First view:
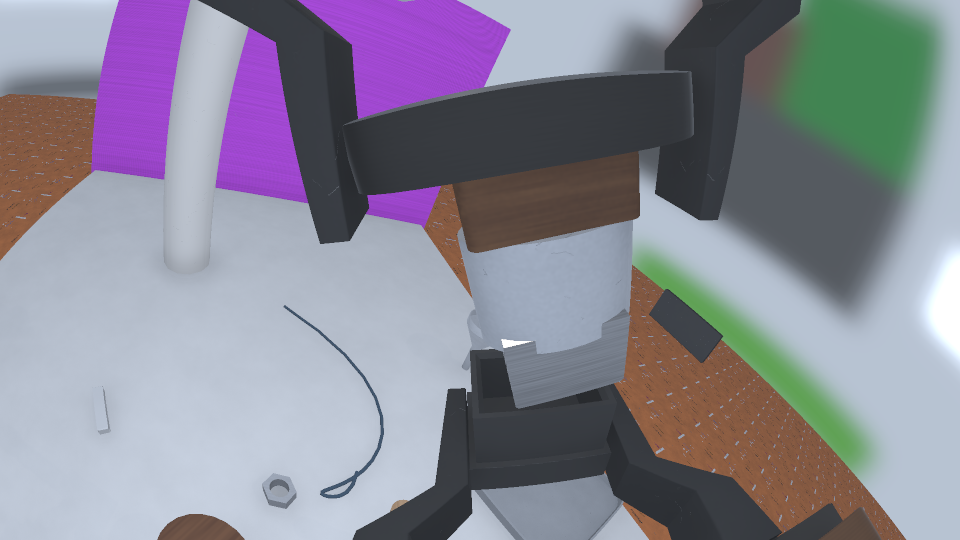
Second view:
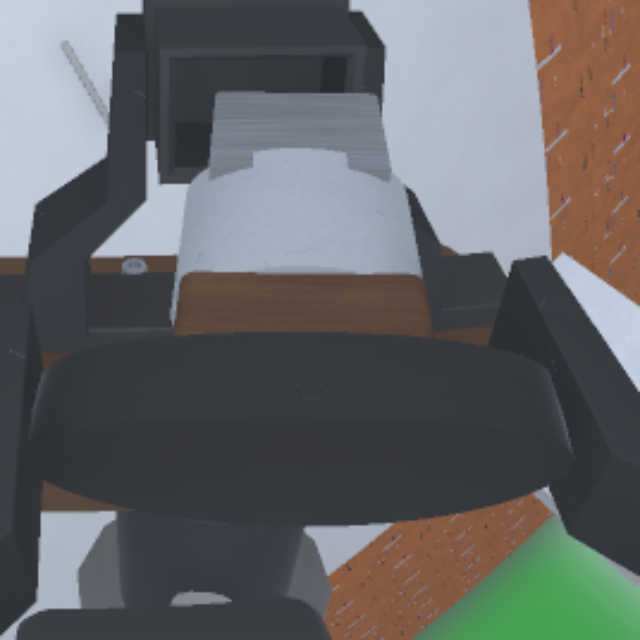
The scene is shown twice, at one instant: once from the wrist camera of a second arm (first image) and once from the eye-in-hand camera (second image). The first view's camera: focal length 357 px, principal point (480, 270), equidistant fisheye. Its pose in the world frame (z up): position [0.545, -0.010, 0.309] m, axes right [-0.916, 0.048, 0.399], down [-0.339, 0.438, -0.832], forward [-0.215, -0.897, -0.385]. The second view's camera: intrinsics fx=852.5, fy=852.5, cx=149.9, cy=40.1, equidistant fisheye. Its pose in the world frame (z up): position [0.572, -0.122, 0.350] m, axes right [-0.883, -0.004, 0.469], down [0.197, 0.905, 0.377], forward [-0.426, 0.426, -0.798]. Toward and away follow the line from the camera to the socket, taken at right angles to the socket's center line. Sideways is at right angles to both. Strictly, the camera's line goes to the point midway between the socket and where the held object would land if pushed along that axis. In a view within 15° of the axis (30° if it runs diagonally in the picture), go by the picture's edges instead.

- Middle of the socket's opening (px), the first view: (538, 376)
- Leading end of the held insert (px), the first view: (561, 370)
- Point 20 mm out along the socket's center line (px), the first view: (543, 291)
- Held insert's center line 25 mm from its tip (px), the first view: (552, 265)
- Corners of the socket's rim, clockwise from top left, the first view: (479, 355), (580, 347), (603, 396), (484, 409)
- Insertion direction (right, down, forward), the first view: [0.04, 0.91, 0.42]
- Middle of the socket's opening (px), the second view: (261, 117)
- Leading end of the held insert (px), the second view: (294, 135)
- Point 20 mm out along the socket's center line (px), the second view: (287, 199)
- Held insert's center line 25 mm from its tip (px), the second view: (298, 263)
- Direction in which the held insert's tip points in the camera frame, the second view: [0.12, -0.49, 0.87]
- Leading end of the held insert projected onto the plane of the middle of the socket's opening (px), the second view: (291, 126)
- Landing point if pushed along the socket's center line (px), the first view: (559, 379)
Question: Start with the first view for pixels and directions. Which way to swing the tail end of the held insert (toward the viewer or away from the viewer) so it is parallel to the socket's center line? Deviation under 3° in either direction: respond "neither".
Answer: Away
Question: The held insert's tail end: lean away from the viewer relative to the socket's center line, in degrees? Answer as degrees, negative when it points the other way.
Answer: -8
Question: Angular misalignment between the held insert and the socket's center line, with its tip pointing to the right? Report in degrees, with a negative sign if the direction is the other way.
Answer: 7
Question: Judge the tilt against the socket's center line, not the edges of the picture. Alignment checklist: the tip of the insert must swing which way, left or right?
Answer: left
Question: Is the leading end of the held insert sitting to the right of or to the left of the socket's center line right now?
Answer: Right
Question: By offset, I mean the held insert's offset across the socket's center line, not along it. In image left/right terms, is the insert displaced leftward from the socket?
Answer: No
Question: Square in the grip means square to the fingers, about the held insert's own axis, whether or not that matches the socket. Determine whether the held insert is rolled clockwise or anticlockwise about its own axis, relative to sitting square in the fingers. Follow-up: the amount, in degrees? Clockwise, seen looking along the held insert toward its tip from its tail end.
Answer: 0°
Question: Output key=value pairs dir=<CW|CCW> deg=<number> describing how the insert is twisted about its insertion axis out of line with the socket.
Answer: dir=CCW deg=3
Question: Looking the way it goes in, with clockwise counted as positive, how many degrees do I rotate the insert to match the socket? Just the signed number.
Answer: +3
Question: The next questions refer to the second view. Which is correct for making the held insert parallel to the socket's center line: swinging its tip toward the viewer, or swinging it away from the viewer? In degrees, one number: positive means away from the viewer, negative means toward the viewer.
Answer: 2
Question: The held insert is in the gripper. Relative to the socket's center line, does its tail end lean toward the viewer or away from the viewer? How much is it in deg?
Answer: 2° away
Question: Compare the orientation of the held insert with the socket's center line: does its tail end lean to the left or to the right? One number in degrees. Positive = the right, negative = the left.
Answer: -11
